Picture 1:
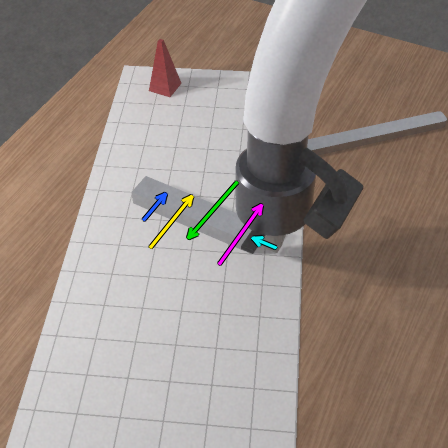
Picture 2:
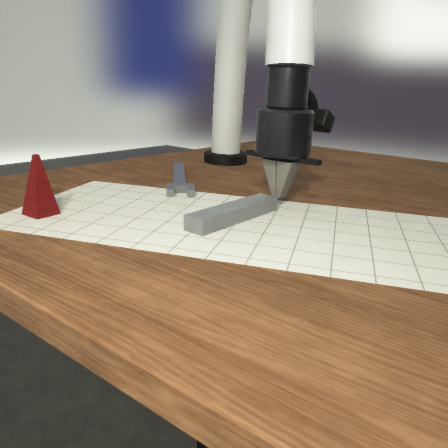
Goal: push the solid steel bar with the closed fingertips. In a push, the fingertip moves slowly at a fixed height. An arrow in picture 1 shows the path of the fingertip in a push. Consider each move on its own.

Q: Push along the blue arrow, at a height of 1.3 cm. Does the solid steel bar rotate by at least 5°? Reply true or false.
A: true

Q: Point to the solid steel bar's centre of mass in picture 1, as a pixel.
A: [196, 213]

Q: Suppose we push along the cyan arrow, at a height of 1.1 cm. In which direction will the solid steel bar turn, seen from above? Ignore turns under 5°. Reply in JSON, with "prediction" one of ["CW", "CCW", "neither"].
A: {"prediction": "neither"}
